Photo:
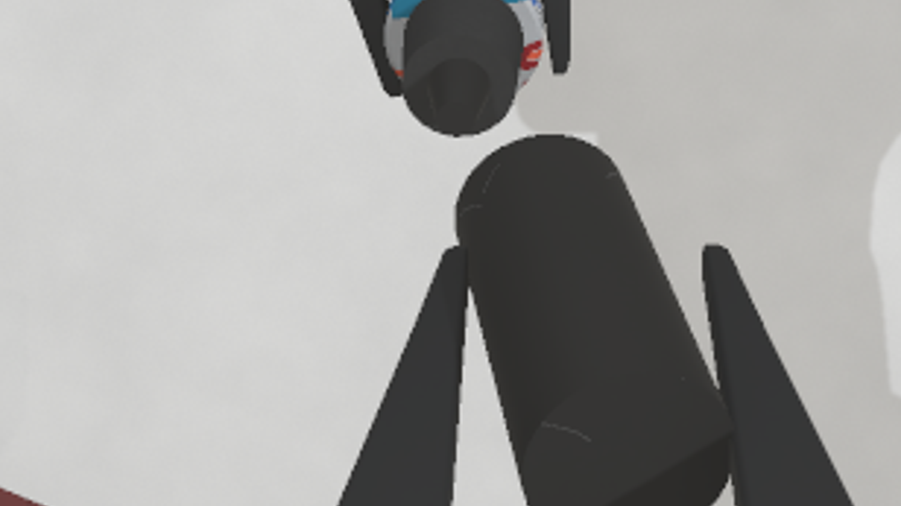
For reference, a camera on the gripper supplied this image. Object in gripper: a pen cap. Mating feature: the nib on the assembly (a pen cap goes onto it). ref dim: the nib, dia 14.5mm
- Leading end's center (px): (541, 210)
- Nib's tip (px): (455, 119)
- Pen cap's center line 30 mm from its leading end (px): (606, 396)
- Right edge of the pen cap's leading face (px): (626, 207)
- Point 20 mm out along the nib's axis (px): (445, 213)
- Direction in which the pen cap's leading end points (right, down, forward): [-0.21, -0.42, 0.88]
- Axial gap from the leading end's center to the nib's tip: 25.5 mm
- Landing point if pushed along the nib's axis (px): (542, 89)

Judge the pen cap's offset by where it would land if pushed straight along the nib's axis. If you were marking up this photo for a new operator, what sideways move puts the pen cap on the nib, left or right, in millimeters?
Left, 9.3 mm

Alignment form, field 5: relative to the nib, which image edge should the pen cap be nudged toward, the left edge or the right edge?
Left edge

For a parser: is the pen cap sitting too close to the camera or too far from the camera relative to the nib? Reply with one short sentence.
It is too close to the camera.

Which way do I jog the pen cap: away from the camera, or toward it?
away

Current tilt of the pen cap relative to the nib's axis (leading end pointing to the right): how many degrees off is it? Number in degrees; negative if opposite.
-10

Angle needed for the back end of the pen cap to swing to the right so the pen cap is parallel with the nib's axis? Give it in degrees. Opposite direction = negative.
-10

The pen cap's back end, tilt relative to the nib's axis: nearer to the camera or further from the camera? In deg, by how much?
Nearer, 1 deg
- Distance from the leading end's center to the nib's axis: 10.2 mm
